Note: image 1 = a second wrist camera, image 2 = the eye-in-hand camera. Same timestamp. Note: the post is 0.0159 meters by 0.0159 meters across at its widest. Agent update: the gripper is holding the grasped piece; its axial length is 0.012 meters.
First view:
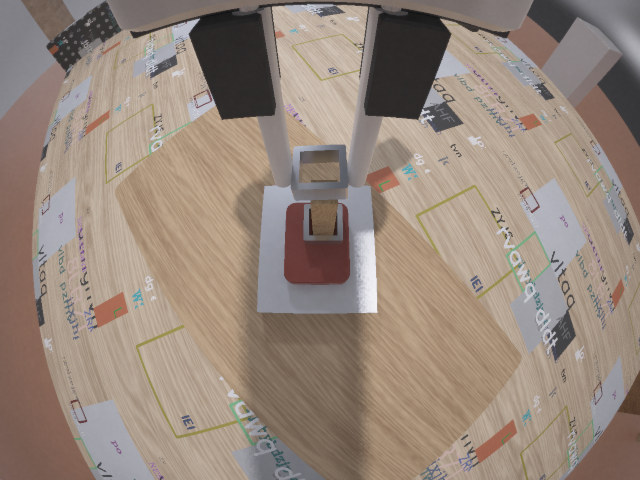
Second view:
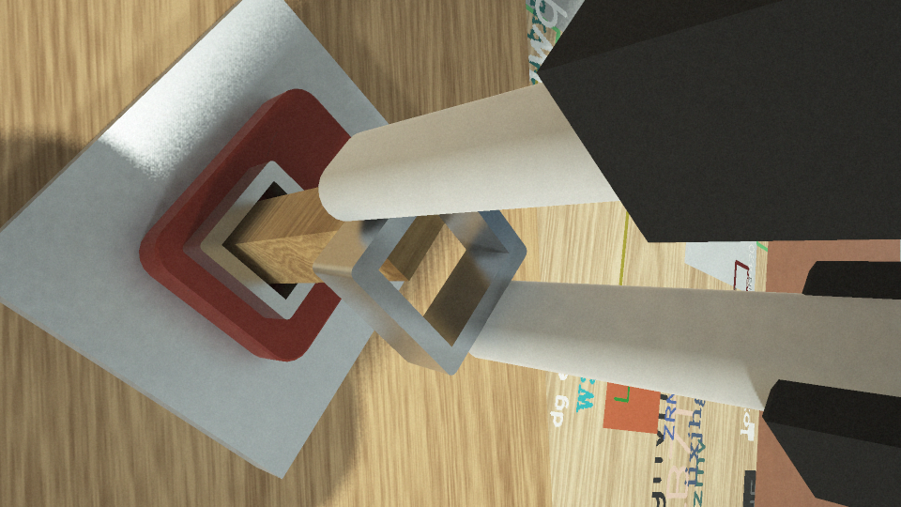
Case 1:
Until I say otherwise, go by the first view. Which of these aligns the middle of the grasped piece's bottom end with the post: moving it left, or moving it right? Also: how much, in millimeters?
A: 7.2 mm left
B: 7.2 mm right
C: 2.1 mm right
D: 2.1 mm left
C

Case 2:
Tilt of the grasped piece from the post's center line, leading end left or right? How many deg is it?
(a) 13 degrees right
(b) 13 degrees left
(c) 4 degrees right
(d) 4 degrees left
c

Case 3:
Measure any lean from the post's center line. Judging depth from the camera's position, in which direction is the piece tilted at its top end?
Away from the camera's position

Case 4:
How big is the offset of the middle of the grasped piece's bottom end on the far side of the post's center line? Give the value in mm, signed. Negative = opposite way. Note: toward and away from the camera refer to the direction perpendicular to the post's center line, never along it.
6.8

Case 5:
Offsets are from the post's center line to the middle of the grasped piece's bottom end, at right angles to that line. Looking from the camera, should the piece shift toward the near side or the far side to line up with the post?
Near side
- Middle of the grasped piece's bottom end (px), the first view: (320, 177)
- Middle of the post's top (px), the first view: (324, 191)
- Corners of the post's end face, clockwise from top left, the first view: (310, 179), (337, 179), (338, 204), (310, 204)
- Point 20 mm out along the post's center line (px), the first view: (324, 174)
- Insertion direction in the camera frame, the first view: [0.00, 0.28, 0.96]
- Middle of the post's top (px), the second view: (403, 224)
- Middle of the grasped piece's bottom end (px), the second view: (407, 256)
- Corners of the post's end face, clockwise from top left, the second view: (398, 168), (445, 221), (409, 281), (356, 228)
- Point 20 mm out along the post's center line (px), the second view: (474, 215)
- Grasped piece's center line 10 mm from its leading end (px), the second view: (442, 260)
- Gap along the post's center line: 4.5 mm
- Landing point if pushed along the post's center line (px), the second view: (393, 257)
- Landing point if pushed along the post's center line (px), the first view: (320, 181)
